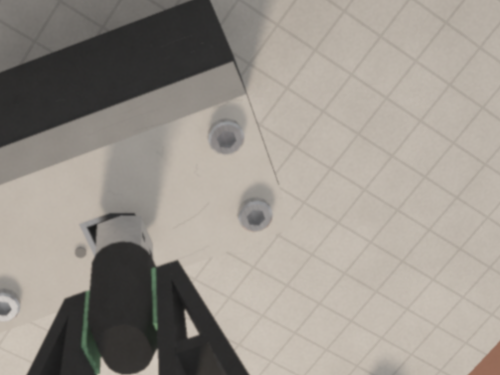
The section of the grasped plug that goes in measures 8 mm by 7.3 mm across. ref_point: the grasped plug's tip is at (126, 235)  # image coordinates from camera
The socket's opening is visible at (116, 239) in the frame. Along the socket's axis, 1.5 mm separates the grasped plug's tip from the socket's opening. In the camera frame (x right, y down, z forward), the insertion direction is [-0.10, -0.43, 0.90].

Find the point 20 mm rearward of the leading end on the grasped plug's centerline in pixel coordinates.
(125, 302)
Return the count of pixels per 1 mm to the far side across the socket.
5.1
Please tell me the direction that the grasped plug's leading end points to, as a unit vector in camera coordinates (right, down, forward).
[-0.07, -0.44, 0.89]
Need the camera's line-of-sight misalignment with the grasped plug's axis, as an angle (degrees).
29.6°
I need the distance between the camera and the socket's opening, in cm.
15.3 cm
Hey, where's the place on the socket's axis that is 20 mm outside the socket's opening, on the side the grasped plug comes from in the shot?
(117, 303)
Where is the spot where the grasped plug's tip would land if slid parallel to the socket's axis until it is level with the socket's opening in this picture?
(126, 231)
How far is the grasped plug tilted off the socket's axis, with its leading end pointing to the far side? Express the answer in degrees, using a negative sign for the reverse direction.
-0.5
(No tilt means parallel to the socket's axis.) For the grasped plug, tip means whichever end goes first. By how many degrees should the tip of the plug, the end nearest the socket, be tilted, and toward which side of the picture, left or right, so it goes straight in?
1.5° to the left
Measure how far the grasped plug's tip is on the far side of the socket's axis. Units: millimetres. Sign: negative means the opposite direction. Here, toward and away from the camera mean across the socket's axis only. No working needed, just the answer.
-1.4
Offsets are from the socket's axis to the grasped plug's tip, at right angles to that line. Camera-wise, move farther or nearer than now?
Farther
